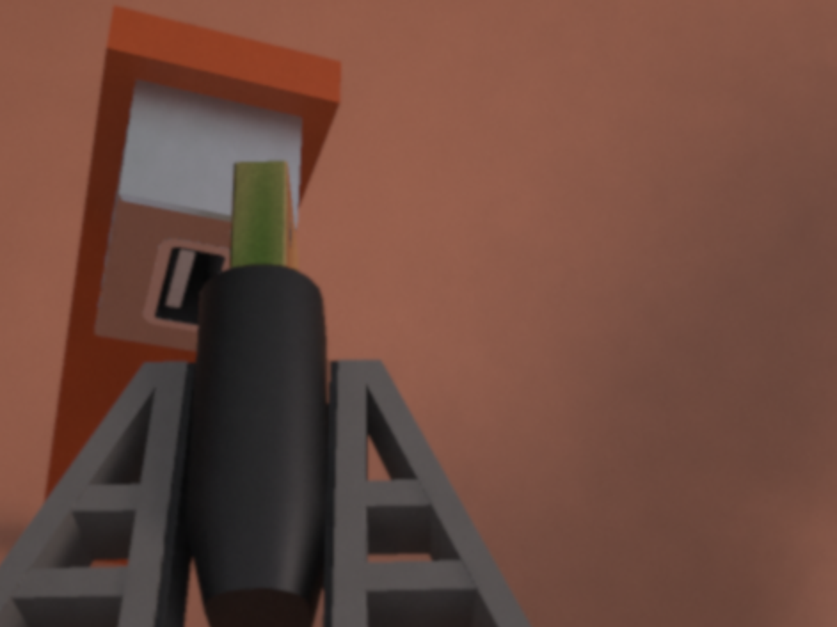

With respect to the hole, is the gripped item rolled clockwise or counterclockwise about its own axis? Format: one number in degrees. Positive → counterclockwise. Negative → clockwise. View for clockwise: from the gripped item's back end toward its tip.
18

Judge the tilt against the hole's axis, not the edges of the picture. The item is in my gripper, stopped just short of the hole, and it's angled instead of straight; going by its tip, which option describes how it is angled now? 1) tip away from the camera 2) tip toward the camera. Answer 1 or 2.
1

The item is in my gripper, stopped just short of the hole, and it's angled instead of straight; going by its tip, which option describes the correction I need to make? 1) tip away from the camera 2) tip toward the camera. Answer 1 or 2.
2

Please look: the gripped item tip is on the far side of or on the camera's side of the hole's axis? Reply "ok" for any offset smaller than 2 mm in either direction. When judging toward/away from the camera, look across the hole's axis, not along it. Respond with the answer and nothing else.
camera's side

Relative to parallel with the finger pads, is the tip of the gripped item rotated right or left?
left
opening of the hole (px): (188, 287)
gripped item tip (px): (267, 210)
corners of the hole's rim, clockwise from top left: (172, 245), (226, 255), (203, 326), (153, 318)
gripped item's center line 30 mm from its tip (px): (261, 512)
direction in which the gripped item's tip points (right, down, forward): [-0.07, -0.82, 0.57]

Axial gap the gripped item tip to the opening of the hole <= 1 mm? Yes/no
yes
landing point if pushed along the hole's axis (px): (267, 204)
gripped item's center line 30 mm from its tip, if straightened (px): (247, 527)
